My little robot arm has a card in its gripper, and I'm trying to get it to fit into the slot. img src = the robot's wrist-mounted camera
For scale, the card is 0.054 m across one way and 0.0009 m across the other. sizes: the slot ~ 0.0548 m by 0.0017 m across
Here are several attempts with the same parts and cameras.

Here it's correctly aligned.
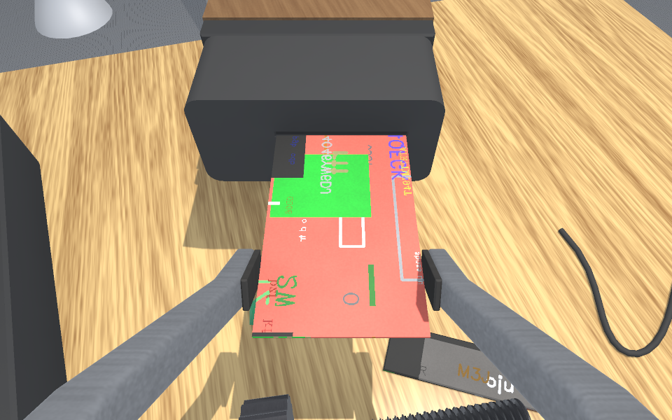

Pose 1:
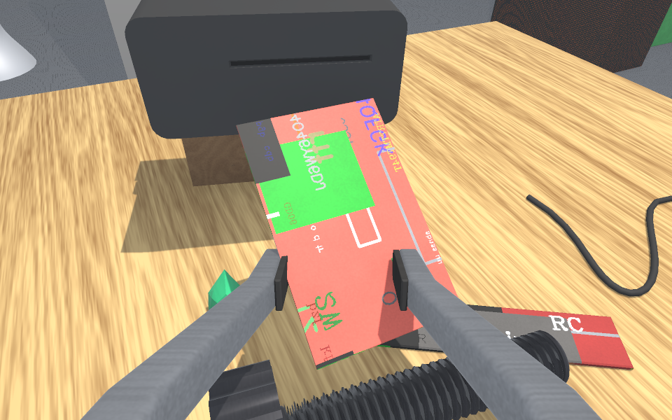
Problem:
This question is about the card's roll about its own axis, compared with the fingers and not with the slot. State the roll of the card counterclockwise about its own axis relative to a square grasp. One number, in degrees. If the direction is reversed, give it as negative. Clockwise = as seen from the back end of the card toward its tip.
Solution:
-14
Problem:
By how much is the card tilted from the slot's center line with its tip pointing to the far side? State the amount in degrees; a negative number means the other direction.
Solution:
-34
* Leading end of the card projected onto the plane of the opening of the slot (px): (302, 86)

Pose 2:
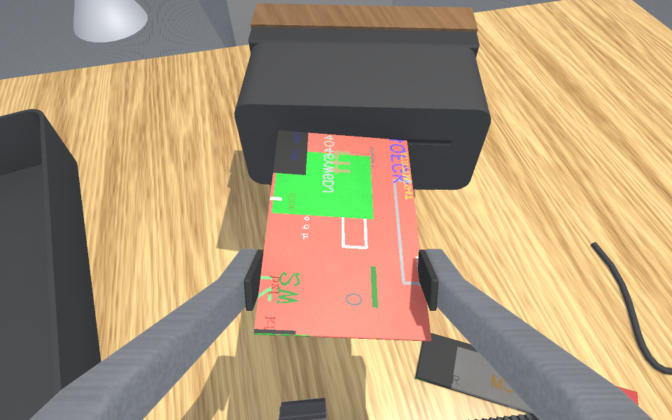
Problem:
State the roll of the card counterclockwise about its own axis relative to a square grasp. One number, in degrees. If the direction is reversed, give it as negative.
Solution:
-6
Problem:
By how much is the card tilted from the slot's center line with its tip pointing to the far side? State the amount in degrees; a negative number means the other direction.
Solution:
-1
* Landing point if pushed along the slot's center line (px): (343, 133)

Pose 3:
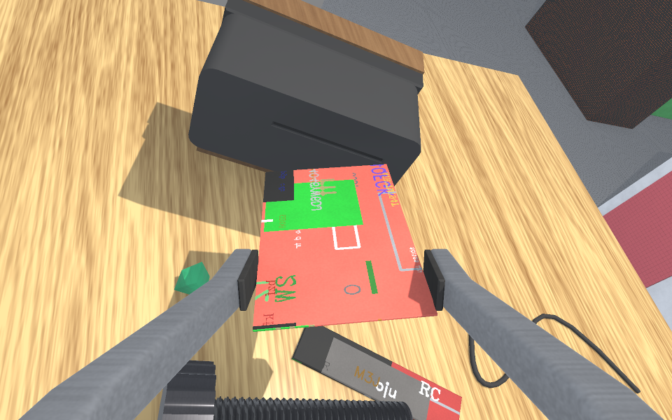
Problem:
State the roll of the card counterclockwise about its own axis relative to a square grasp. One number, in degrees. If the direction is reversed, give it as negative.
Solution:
1
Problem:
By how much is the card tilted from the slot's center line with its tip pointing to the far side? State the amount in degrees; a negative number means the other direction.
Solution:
16
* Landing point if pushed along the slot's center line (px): (329, 143)

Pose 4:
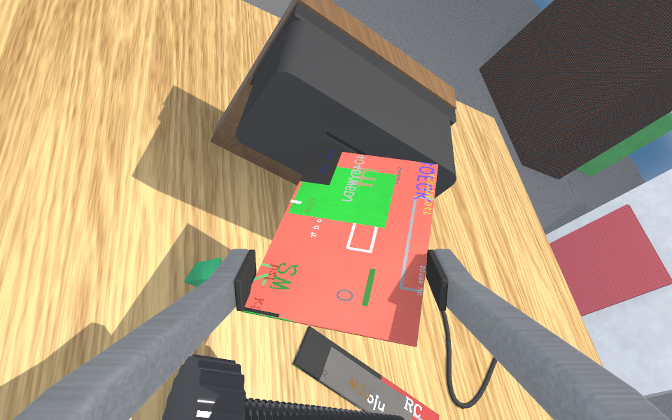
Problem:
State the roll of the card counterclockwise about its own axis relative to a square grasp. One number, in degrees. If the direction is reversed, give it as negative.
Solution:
1
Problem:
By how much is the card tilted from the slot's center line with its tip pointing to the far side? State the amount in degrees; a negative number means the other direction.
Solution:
6
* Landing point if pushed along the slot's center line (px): (376, 132)

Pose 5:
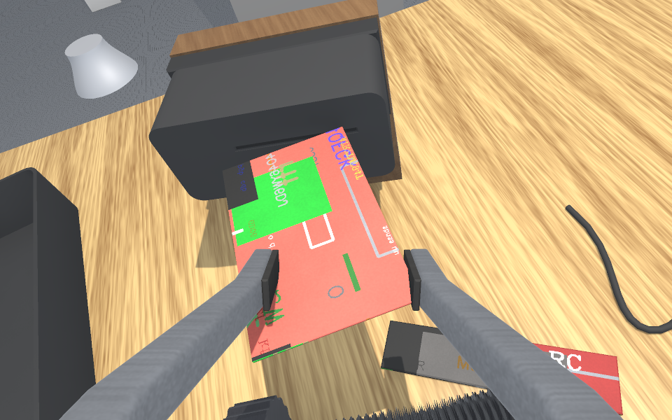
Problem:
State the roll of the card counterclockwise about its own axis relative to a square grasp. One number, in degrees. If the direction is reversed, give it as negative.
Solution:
13
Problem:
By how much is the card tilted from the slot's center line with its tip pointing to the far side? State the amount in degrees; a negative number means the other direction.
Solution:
6
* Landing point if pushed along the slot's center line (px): (284, 136)

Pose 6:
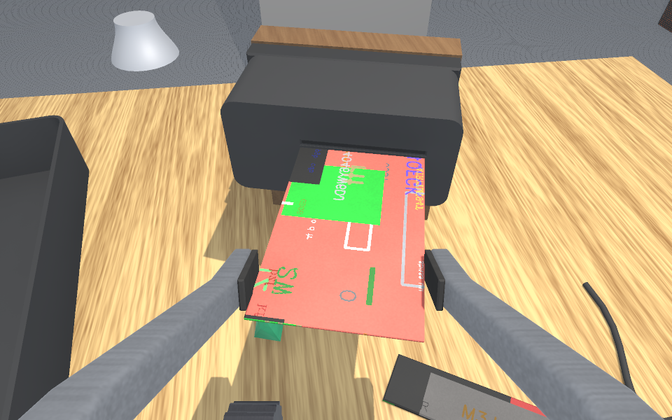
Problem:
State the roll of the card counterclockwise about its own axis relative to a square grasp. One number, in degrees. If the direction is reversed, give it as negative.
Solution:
-1
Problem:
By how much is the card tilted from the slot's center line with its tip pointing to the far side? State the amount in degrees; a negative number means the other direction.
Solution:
0
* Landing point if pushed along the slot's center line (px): (362, 147)
